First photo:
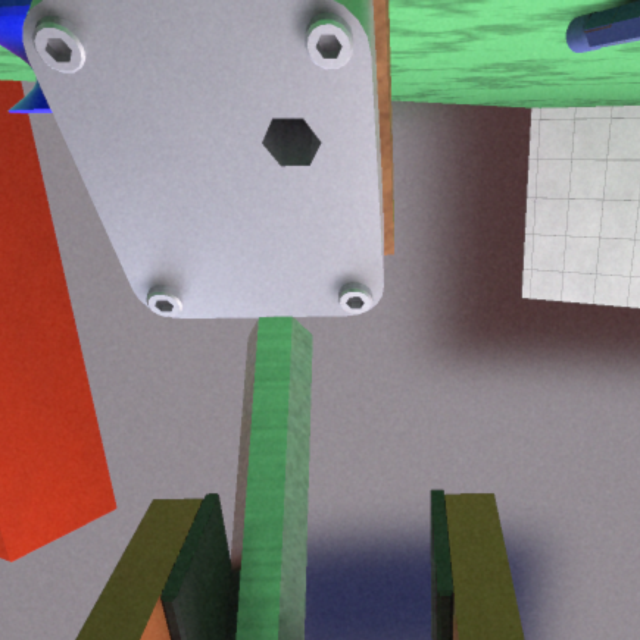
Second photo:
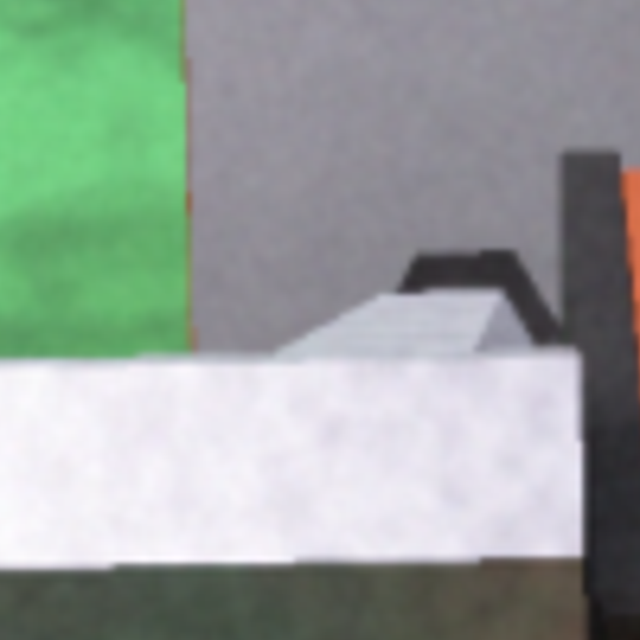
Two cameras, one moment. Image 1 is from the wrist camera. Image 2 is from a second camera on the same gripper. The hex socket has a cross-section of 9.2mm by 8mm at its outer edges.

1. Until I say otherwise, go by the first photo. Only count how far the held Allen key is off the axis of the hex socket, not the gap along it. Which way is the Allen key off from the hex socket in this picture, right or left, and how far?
Right, 0.8 mm
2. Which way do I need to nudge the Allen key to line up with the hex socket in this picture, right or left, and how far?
Left, 0.8 mm
